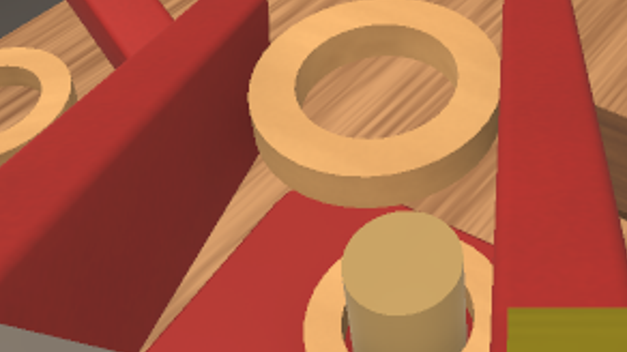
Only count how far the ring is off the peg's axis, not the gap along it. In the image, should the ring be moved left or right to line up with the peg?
Right
